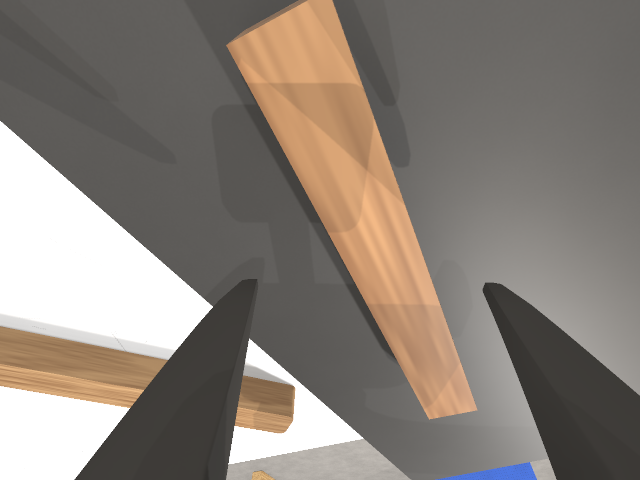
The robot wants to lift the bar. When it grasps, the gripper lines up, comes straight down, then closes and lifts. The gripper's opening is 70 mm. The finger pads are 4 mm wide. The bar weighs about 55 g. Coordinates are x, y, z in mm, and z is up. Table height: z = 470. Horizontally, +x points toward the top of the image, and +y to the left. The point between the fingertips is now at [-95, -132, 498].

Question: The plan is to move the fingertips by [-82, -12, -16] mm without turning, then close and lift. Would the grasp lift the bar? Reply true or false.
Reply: false

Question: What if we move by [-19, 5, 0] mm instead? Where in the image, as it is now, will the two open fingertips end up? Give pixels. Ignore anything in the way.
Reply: [250, 322] and [454, 325]

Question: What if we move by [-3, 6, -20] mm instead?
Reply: [248, 249] and [443, 252]

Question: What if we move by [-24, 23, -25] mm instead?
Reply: [216, 280] and [387, 282]

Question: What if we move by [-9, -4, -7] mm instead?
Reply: [276, 286] and [481, 289]
